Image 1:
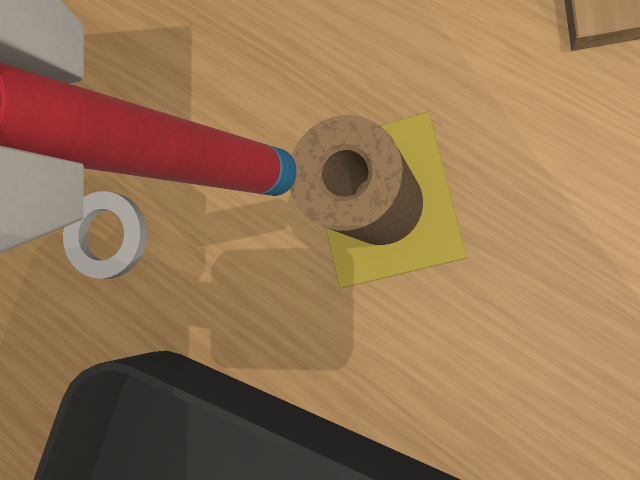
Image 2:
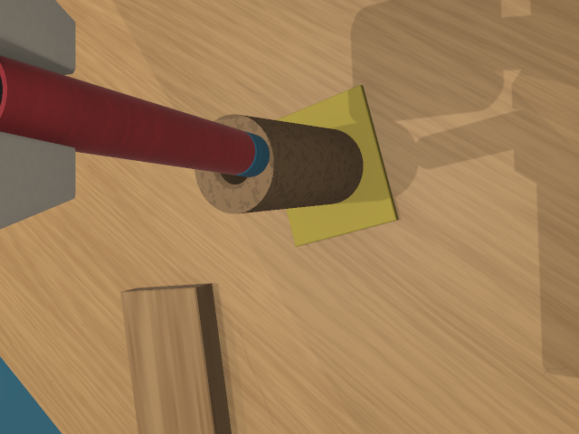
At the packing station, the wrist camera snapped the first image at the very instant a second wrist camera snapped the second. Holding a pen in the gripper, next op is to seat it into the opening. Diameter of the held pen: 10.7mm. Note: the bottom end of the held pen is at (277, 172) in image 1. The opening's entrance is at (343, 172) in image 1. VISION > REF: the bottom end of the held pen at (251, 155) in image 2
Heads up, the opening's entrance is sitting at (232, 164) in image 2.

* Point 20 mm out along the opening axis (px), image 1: (323, 155)
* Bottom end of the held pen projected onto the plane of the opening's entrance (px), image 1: (289, 179)
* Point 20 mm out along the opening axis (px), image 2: (182, 163)
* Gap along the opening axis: 9.4 mm
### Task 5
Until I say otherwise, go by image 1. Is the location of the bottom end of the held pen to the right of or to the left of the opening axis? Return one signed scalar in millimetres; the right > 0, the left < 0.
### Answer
-13.4
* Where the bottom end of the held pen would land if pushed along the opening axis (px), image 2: (272, 156)
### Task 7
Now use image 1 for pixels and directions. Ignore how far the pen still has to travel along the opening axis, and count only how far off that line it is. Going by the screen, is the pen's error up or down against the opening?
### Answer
The error is down on the screen.
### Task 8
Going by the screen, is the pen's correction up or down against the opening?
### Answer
The correction is up on the screen.
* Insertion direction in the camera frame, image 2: [0.52, -0.07, 0.85]
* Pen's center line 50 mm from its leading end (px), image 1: (126, 138)
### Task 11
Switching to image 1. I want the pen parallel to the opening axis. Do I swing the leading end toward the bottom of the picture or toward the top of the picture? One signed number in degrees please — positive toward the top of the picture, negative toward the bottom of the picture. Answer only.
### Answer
-4
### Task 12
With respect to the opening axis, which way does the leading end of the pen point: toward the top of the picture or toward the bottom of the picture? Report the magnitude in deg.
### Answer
Up, 4 degrees
